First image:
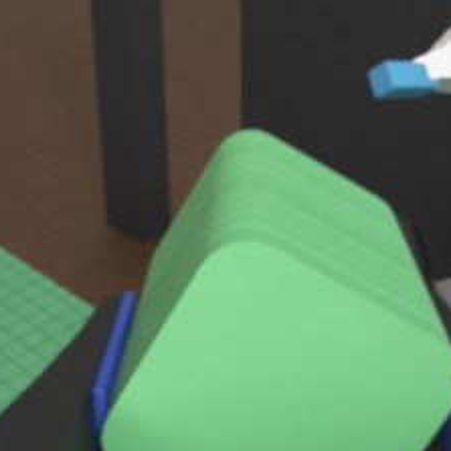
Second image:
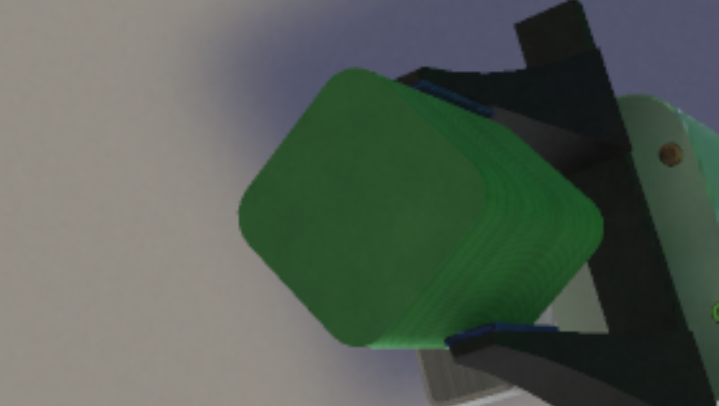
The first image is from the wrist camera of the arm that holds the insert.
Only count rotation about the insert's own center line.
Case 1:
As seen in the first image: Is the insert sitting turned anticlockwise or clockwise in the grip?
Clockwise
